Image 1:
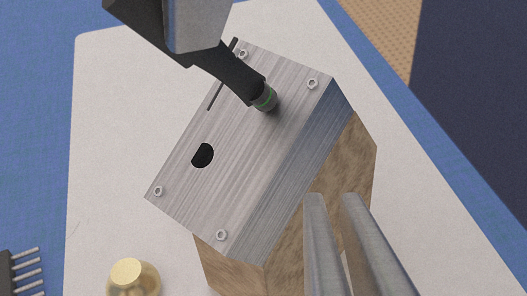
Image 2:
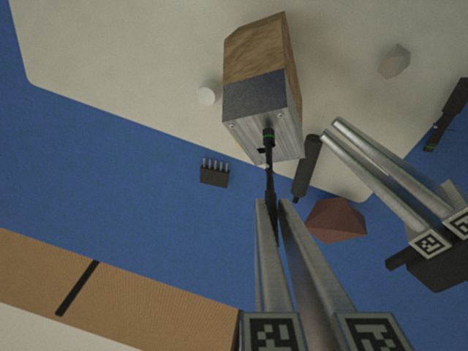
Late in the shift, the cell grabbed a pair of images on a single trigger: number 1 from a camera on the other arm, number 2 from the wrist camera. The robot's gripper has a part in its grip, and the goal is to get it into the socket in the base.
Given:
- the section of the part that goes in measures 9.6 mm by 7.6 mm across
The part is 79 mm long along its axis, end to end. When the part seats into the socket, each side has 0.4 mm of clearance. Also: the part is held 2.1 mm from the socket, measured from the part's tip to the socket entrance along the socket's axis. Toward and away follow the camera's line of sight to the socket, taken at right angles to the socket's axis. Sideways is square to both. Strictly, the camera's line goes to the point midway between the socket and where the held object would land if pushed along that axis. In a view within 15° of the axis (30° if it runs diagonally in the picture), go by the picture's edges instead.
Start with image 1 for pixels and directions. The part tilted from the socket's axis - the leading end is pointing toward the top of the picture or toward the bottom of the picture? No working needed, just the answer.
Up
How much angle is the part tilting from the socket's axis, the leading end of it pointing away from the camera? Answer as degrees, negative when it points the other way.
-0.5
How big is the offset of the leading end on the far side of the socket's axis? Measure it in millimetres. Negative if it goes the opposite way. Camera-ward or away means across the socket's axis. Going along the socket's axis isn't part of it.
-9
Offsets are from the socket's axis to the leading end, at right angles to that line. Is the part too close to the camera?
Yes.
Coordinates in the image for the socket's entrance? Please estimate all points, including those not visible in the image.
x=201, y=155
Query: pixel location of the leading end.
x=266, y=100
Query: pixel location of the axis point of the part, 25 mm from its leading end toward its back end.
x=233, y=72
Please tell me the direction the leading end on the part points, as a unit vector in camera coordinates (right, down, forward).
[0.44, 0.28, 0.85]
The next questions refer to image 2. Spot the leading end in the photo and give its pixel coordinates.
x=267, y=131
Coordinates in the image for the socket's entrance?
x=261, y=150
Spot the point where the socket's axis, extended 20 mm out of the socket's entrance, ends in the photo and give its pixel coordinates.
x=262, y=172
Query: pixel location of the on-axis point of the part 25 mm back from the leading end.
x=269, y=163
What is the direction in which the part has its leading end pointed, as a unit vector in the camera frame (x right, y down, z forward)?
[0.00, -0.94, 0.34]
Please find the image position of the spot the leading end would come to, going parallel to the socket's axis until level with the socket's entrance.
x=267, y=128
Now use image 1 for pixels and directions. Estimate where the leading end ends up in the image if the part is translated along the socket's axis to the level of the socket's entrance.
x=268, y=102
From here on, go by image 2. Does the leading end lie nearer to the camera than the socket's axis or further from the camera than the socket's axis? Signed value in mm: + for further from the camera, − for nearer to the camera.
-32
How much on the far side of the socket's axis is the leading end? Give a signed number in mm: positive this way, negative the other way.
-32
